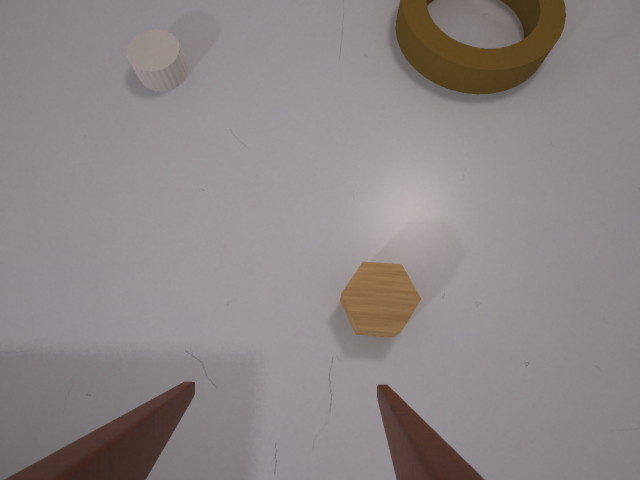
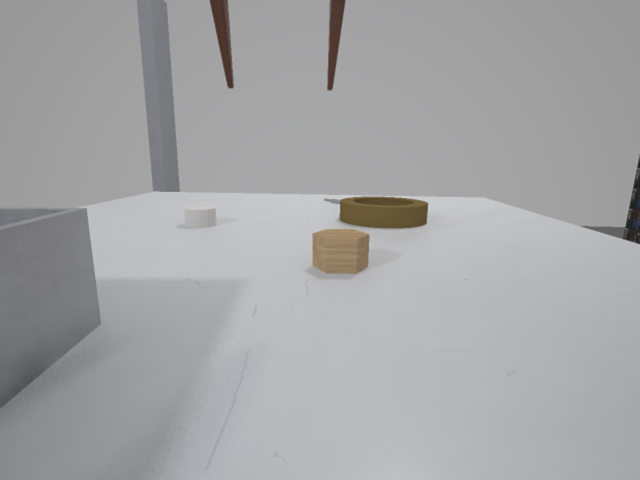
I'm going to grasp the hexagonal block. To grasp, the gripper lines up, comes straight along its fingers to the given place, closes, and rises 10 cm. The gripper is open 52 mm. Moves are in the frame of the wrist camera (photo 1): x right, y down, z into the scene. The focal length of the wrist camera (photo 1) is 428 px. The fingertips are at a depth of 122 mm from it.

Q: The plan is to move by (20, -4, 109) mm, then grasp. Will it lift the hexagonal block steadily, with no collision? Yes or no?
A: No

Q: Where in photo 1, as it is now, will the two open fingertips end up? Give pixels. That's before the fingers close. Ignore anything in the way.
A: (291, 311) and (387, 313)

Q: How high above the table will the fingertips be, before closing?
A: 14 mm

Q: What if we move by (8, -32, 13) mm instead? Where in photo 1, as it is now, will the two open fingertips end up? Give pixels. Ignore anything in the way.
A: (231, 273) and (395, 275)

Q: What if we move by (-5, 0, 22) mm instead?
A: (198, 366) and (352, 368)

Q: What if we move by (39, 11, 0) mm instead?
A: (329, 427) and (512, 430)

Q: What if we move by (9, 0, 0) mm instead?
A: (225, 388) and (407, 391)
